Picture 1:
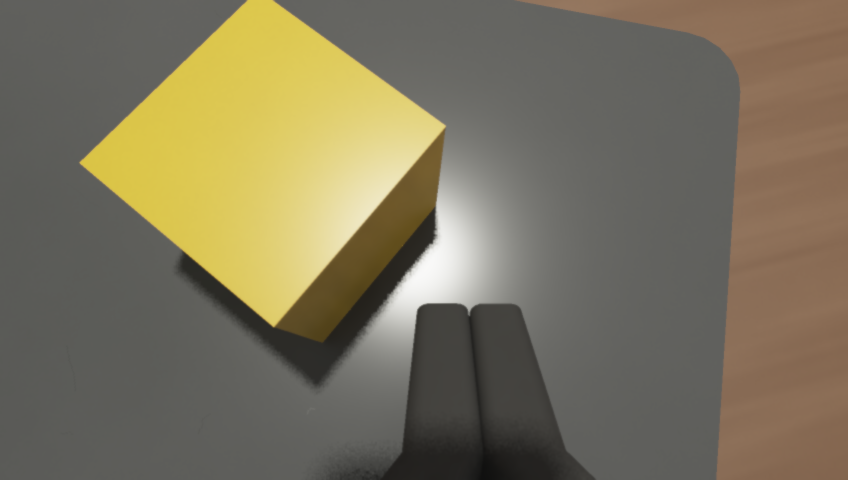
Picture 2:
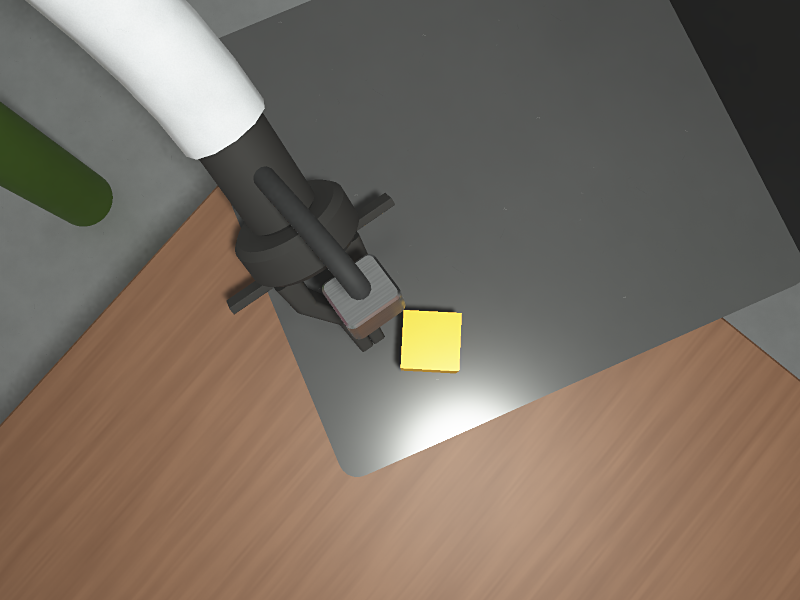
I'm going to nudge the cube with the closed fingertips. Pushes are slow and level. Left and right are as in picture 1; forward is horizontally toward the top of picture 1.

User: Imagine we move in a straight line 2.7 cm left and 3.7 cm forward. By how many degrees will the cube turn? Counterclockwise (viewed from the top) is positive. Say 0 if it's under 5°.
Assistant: 25
